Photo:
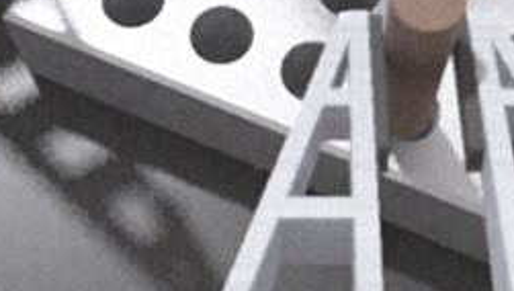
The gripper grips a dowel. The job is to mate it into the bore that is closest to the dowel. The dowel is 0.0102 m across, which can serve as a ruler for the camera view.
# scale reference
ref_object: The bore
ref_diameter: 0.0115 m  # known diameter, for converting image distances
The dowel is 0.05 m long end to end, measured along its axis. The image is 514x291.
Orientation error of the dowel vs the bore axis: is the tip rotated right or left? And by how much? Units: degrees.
right, 1 degree
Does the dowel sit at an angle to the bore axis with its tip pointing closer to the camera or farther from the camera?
farther
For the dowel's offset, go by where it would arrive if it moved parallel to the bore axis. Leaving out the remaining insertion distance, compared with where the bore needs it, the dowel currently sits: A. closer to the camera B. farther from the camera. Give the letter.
A
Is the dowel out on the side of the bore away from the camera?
No
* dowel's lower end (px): (402, 109)
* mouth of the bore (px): (406, 108)
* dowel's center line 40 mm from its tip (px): (422, 23)
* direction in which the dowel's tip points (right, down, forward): [0.00, 0.45, 0.89]
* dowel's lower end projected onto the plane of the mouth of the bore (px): (400, 115)
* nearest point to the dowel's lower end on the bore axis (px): (408, 102)
